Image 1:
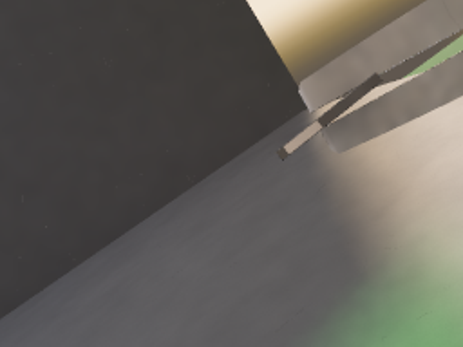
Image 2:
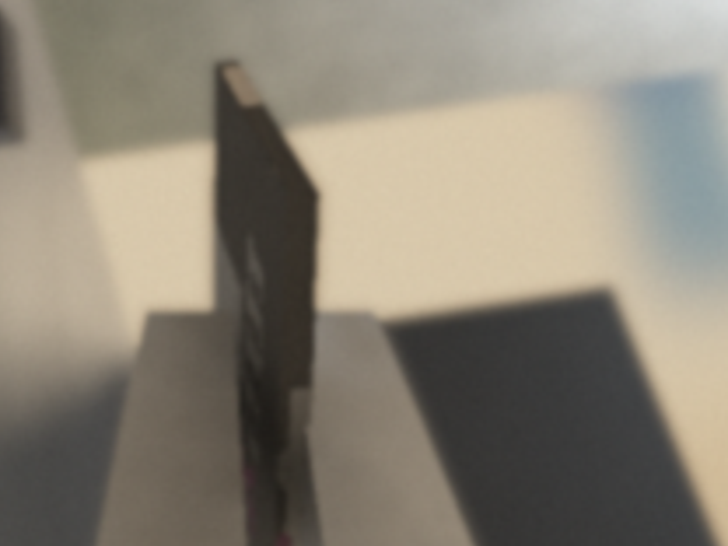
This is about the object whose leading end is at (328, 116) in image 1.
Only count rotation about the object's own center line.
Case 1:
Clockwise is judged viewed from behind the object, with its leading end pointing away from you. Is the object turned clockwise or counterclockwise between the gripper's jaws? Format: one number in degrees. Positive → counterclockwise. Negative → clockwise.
-9.3
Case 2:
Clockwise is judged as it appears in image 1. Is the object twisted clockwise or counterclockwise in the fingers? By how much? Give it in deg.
Counterclockwise, 9.3°
